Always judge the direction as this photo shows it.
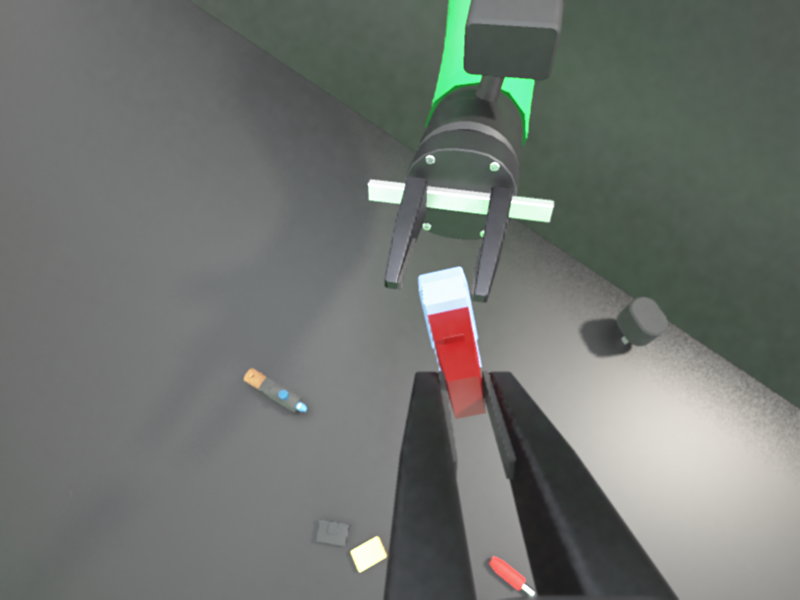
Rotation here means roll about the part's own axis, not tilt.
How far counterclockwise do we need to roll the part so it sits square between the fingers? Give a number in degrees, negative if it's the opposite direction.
-13
